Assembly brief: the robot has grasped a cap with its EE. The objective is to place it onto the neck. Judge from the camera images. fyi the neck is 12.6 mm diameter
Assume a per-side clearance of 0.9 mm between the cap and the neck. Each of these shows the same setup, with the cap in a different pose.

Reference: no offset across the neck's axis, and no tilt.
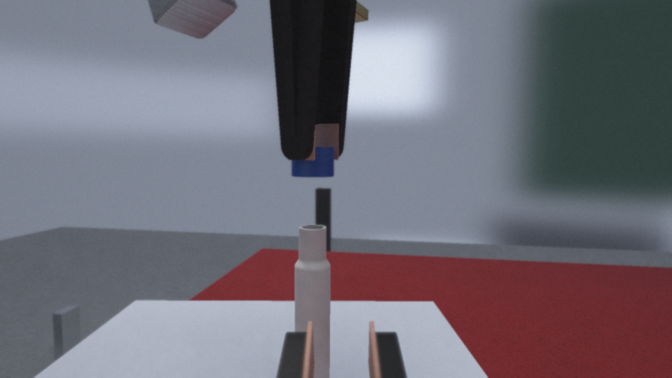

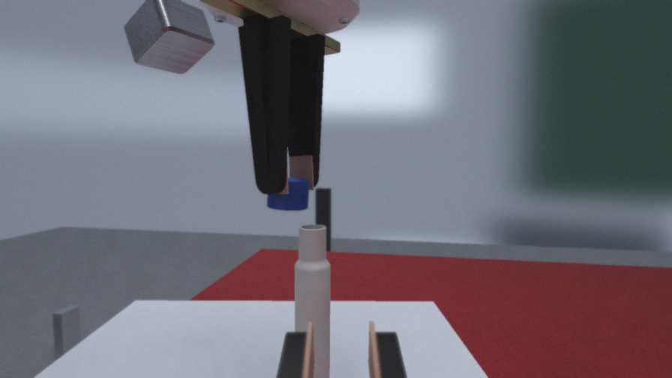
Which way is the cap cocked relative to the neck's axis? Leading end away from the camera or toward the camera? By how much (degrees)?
away, 2°

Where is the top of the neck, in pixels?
(312, 227)

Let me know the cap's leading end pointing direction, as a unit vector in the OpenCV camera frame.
[-0.07, 0.99, 0.12]

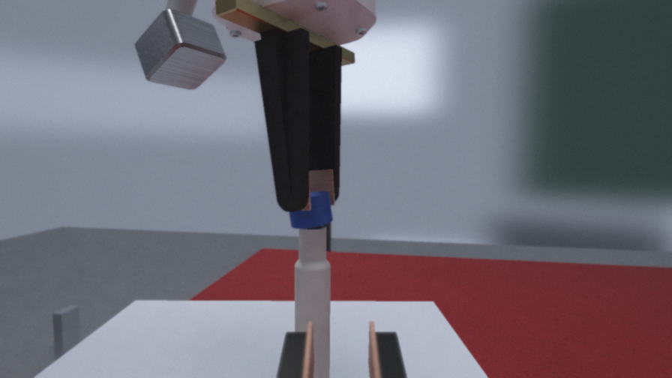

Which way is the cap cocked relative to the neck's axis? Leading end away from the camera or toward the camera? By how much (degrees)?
away, 1°

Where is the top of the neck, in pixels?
(312, 227)

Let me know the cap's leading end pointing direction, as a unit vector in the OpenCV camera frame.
[0.15, 0.98, 0.10]

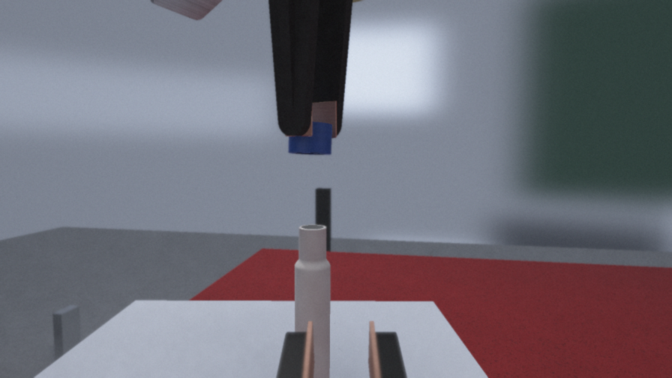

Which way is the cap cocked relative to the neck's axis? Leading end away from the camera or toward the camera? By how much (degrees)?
toward, 3°

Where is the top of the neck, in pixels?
(312, 227)

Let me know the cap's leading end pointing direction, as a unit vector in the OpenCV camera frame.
[-0.04, 1.00, 0.03]

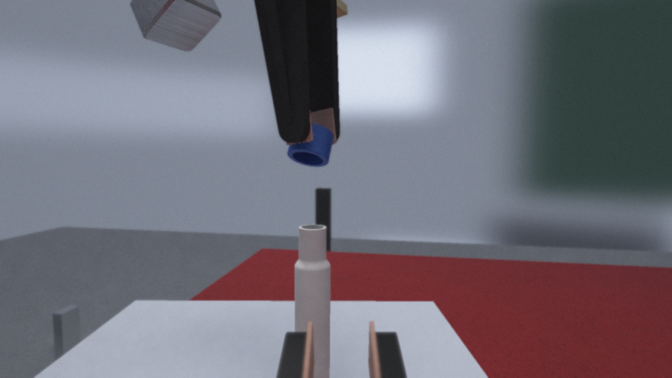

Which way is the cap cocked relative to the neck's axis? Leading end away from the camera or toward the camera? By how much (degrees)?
toward, 22°

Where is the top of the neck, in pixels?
(312, 227)

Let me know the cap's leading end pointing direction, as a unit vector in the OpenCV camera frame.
[-0.19, 0.93, -0.31]

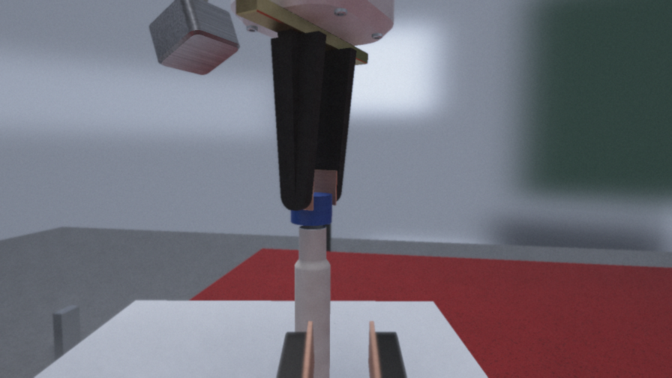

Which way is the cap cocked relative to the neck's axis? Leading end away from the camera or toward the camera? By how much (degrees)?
0°

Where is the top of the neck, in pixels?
(312, 227)

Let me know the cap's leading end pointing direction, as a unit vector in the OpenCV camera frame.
[-0.01, 1.00, 0.08]
